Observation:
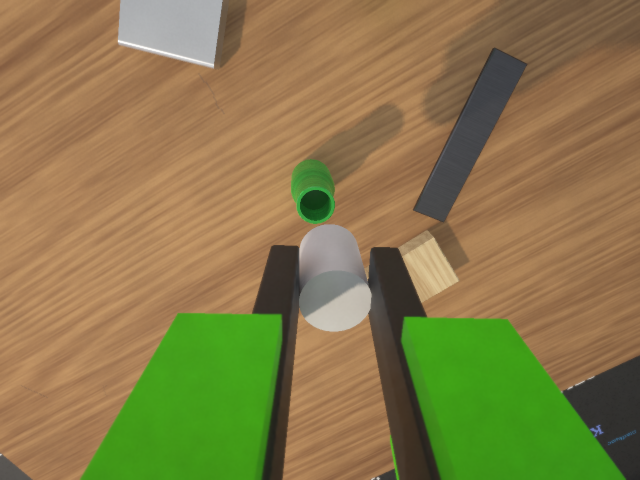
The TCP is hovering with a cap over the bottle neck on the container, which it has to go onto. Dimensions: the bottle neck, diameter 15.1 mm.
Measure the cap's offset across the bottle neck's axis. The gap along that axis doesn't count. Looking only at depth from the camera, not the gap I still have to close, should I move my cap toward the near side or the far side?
Toward the near side.
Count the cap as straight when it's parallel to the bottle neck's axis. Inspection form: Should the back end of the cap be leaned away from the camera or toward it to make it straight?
The back end should be leaned 5° toward the camera.
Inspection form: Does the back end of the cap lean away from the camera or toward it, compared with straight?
The back end leans 5° away from the camera.
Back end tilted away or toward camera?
away
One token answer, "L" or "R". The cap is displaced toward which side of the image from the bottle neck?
R
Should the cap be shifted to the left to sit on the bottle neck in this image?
Yes
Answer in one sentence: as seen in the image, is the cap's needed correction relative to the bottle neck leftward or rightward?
Its needed correction is leftward.
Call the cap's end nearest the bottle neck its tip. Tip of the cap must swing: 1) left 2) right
1
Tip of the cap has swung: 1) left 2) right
2
